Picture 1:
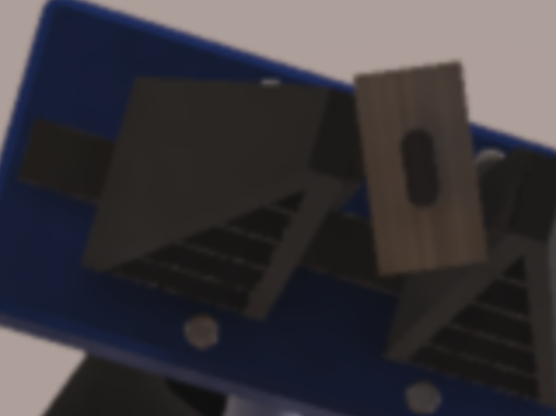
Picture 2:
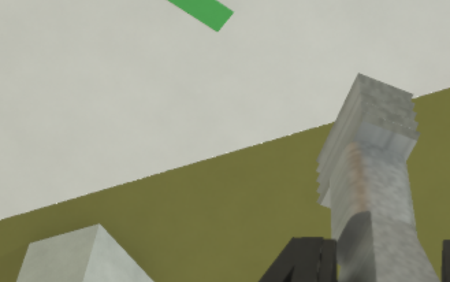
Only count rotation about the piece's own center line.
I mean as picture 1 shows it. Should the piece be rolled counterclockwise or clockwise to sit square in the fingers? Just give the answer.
clockwise
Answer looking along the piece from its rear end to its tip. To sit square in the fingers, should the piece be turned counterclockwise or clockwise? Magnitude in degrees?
counterclockwise, 25°
